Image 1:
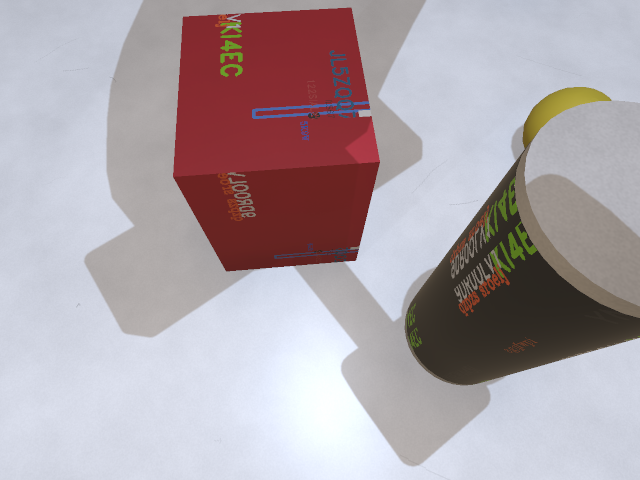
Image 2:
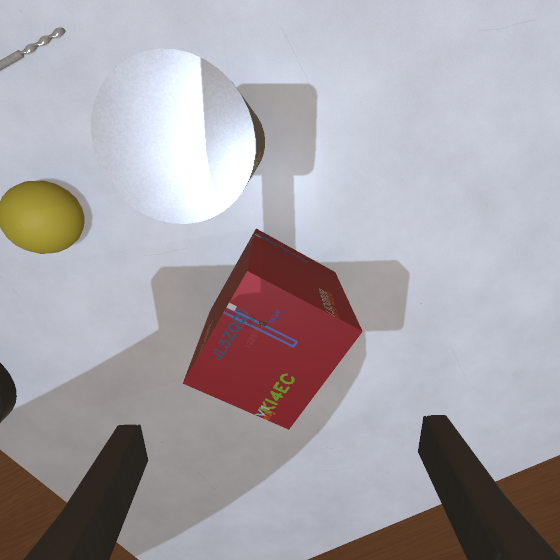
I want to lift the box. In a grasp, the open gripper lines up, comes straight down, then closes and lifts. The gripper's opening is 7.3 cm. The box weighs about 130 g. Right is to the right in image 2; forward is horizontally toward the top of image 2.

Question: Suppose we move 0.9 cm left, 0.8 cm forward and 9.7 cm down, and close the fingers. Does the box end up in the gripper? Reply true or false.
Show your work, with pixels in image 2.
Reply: Open fingertips: [189, 280] and [332, 276]
Their height above the table: 9.0 cm
Way in: clear.
The fingers overlap it by 0.2 cm from their tips.
They meet a corner or a slope.
That's too steep for friction to hold.
Answer: false
